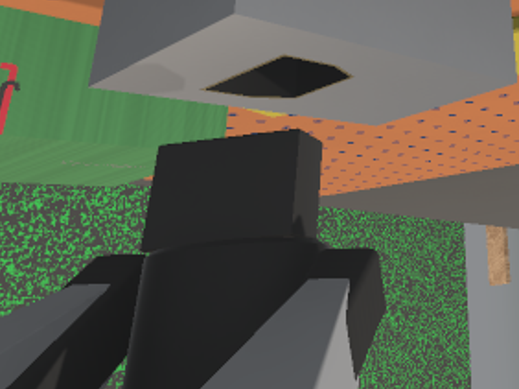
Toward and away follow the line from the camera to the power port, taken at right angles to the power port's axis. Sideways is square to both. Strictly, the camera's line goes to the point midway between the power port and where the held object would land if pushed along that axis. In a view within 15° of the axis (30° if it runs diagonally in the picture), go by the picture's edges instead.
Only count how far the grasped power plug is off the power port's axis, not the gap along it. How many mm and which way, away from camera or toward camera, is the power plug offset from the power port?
2.2 mm toward the camera.

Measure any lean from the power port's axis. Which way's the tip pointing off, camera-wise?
Away from the camera.

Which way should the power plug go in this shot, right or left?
It should go right.

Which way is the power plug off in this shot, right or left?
It's off to the left.

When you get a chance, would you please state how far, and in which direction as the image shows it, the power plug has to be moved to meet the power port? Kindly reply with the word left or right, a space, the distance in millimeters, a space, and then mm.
right 3.2 mm

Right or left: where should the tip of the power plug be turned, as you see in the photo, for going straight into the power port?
left

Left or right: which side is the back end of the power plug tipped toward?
Left

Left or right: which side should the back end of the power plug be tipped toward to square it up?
Right
